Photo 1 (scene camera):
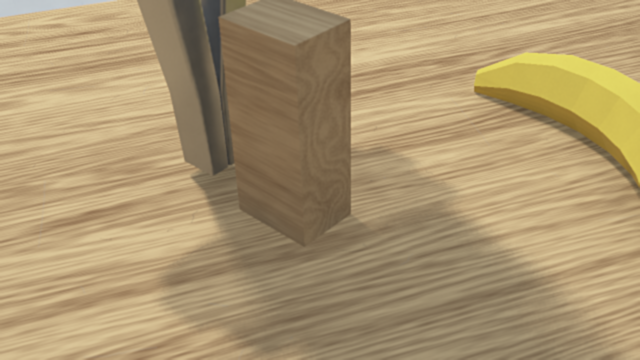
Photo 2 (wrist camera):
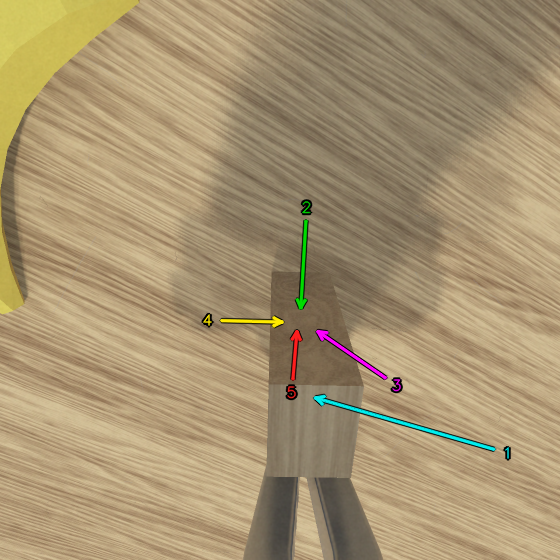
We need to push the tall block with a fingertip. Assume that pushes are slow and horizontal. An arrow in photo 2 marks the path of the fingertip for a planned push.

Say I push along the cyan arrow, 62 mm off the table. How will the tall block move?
It starts to tip over.
